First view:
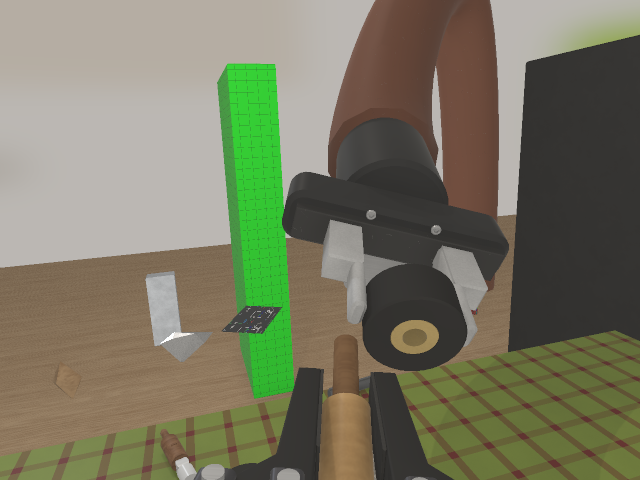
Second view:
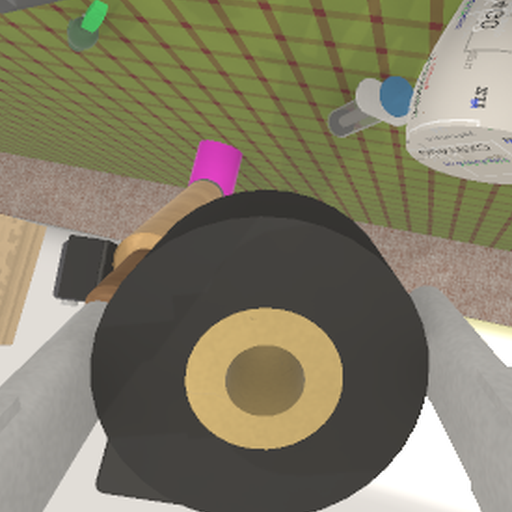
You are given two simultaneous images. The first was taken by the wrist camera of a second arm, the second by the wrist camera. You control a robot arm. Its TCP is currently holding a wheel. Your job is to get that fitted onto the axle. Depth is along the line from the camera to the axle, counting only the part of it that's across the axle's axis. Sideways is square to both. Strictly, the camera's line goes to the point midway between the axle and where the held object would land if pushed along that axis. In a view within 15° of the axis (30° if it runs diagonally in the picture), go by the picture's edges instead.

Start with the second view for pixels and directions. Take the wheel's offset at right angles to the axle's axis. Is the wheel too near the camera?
Yes
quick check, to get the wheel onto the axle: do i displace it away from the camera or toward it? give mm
away from the camera, 14.8 mm
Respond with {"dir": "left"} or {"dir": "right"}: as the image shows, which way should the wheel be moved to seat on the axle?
{"dir": "left"}
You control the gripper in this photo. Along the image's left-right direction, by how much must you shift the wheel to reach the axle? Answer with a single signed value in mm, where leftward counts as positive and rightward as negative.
+23.5 mm
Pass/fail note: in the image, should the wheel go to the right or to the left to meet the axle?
To the left
